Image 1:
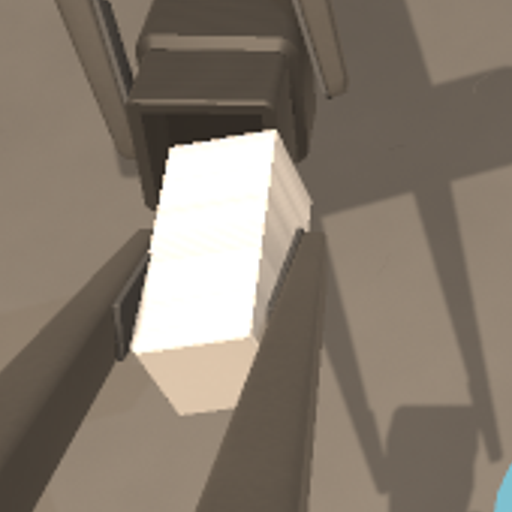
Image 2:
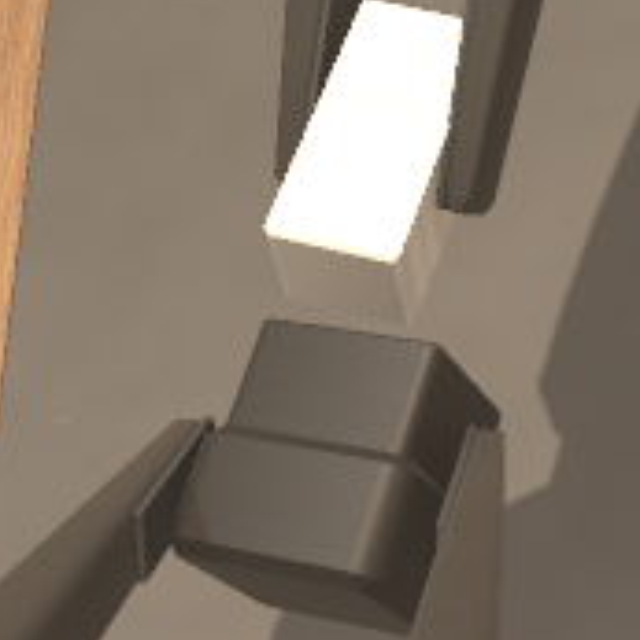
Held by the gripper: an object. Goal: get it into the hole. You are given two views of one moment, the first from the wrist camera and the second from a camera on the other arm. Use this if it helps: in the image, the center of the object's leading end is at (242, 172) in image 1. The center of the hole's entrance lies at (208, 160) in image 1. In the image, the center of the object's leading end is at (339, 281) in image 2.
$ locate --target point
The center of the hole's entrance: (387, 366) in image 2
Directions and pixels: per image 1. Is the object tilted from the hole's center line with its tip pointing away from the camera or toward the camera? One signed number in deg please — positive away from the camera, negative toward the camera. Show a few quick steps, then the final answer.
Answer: If it were straight, the object would be seen about 42° from end-on
It's seen about 49° from end-on
Its rear end leans 49 - 42 = 7° away from the camera, so its tip points toward the camera
Answer: -7
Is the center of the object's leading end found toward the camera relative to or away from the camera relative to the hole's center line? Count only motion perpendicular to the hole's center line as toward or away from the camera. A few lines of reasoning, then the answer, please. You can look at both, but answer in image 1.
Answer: Image 1: tip at (242, 172), hole at (208, 160)
Image 2: tip at (339, 281), hole at (387, 366)
Let g be the gap along the axis, d the offset away from image 1's camera, and s the offset to the right in image 1
s ≈ 4.8 mm
In image 1 it looks 0.3 mm out along the axis: 0.67 g + 0.75 d - 0.01 s = 0.3
In image 2 it looks 6.8 mm out along the axis: 0.96 g - 0.19 d - 0.2 s = 6.8
Solving: g = 6.9 mm, d = -5.7 mm
Answer: toward
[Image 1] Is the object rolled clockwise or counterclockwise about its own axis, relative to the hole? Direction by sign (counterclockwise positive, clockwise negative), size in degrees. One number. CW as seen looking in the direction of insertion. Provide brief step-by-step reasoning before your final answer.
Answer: Across its tip, its midline runs from (195, 179) to (290, 163)
Matched to the hole, that would run from (192, 172) to (293, 171)
So it's rolled about 13° counterclockwise
Answer: 13
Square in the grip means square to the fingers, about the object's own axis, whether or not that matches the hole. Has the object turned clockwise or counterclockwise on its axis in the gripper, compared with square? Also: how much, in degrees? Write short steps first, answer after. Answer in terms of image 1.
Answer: Across its tip, its midline runs from (195, 179) to (290, 163)
Square in the fingers, that would run from (192, 172) to (293, 171)
So it's rolled about 13° counterclockwise
Answer: counterclockwise, 13 degrees
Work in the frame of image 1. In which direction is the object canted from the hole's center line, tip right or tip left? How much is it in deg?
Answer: left, 4 degrees
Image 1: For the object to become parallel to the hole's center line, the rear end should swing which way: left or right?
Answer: left
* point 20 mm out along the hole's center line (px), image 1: (179, 263)
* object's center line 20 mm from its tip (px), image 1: (224, 296)
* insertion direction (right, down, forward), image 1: [0.02, -0.63, 0.78]
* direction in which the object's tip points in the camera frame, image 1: [-0.01, -0.73, 0.69]
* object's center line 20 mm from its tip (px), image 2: (401, 128)
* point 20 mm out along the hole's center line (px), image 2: (444, 195)
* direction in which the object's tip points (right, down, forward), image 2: [-0.24, 0.83, -0.50]
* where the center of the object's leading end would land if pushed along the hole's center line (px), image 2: (317, 343)
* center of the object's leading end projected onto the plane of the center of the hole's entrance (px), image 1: (250, 138)
